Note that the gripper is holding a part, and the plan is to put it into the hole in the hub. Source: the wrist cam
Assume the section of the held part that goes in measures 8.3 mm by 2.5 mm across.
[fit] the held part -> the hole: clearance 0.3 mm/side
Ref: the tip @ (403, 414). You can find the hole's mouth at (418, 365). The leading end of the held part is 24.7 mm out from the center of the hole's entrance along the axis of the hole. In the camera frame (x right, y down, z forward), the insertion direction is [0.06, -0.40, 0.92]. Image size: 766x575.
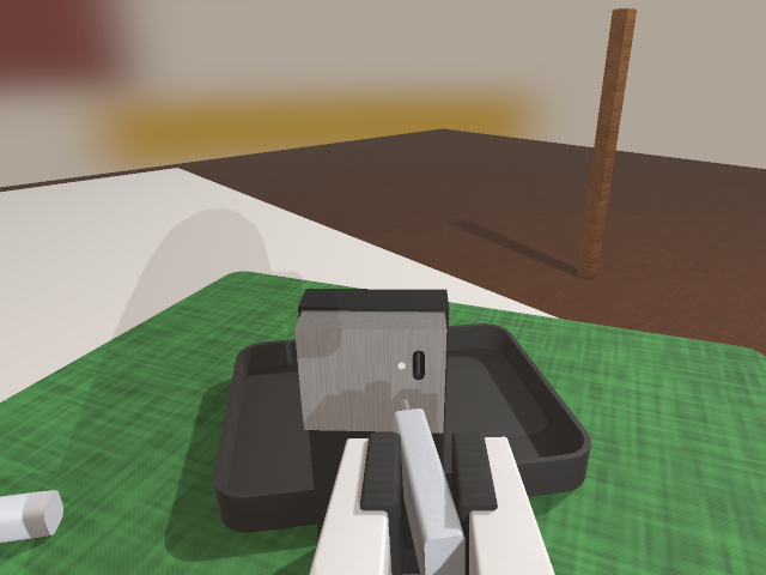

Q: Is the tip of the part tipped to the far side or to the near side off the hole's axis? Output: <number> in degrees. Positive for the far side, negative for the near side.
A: 1
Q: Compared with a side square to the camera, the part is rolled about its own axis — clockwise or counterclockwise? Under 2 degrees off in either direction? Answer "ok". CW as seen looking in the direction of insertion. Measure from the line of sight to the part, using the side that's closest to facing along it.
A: clockwise
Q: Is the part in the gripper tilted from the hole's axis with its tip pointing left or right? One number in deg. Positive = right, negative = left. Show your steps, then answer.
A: Tip at (403, 414)
30 mm back along its center line: (433, 524)
If it were straight, that would be at (399, 527)
The difference has a component of 33.5 px right
At about 6.15 px/mm, that's 33.5 / 6.15 = 5.4 mm
Its tail end leans asin(5.4 / 30) = 10° that way, so its tip points left
=> -10
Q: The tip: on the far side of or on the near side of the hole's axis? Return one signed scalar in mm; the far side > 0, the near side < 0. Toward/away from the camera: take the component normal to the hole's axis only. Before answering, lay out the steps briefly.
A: Tip at (403, 414), hole at (418, 365)
Gap along the axis ≈ 24.7 mm
Pushed straight in, it lands at (405, 355)
Its miss has a component of 9.6 px to the near side
Scale that way ≈ 3.37 px/mm
Offset = 9.6 / 3.37 = 2.8 mm
=> -2.8
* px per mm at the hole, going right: 3.9
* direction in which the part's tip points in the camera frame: [-0.13, -0.38, 0.92]
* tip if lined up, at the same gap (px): (419, 426)
